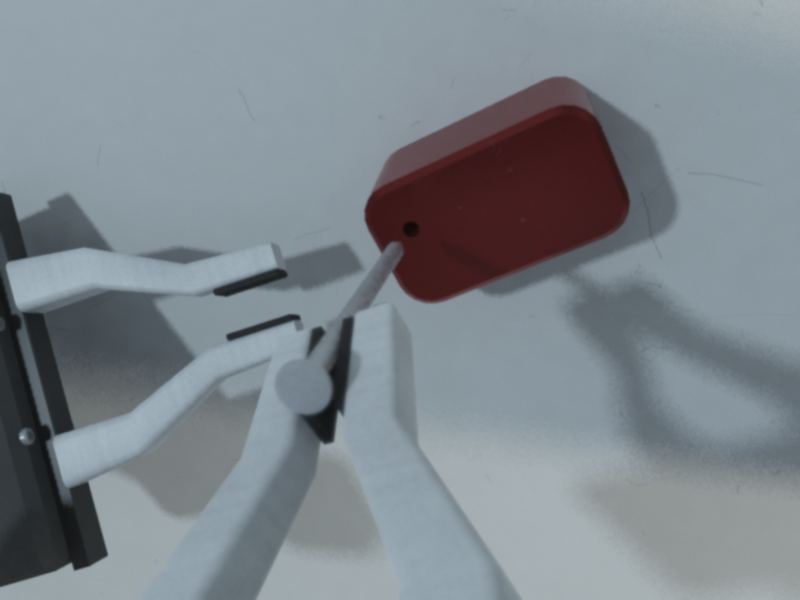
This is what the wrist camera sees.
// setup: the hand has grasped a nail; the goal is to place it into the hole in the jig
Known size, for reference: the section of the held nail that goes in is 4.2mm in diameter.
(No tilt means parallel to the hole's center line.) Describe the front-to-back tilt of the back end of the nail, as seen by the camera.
Leaning toward the camera
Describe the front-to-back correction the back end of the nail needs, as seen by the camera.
Leaning away from the camera
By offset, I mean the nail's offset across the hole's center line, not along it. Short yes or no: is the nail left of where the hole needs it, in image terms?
Yes
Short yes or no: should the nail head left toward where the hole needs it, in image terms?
No
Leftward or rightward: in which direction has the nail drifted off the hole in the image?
Leftward
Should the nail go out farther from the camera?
Yes
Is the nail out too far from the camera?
No
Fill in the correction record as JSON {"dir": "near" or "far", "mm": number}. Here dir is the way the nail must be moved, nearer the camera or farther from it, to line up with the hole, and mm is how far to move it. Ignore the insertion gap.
{"dir": "far", "mm": 2}
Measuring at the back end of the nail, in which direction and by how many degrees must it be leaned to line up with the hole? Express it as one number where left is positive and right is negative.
-5°
